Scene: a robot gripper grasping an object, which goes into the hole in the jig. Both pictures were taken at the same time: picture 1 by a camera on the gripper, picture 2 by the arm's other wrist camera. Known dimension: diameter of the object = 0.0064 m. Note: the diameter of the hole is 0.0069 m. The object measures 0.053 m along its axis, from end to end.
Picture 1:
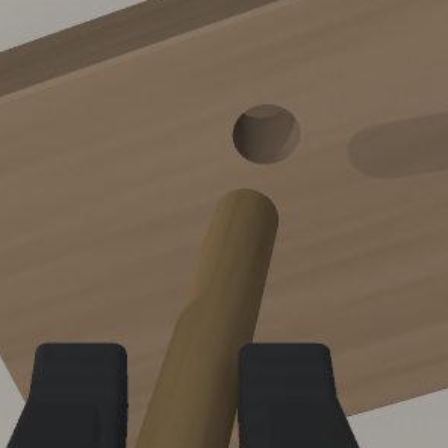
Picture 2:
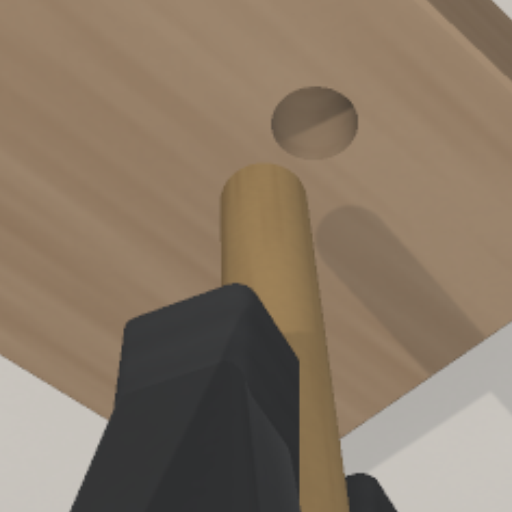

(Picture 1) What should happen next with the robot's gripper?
Swing the object's rear end 8.1° to the right and 7.5° further from the camera, pivoting on its tip. Shift the object 2.8 mm to the right and 3.0 mm nearer to the camera. Then slide it straight in.

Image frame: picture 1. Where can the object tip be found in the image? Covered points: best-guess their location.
(245, 219)

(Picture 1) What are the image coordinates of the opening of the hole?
(266, 134)

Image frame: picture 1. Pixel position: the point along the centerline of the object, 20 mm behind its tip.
(218, 316)

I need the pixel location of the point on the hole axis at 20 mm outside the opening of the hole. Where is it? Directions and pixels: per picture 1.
(278, 236)

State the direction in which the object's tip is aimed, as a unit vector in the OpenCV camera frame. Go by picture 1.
[0.17, -0.39, 0.91]

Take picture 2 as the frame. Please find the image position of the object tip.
(263, 202)

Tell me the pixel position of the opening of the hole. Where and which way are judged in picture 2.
(314, 124)

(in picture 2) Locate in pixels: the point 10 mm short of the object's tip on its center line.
(268, 269)

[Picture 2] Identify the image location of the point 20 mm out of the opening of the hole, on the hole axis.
(322, 288)

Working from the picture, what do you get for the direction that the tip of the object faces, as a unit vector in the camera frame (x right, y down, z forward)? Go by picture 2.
[-0.06, -0.57, 0.82]

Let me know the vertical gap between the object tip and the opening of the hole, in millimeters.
11.3

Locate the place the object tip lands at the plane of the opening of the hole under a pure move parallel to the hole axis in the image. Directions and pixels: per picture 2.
(263, 115)

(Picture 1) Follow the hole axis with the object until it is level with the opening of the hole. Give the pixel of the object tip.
(241, 163)
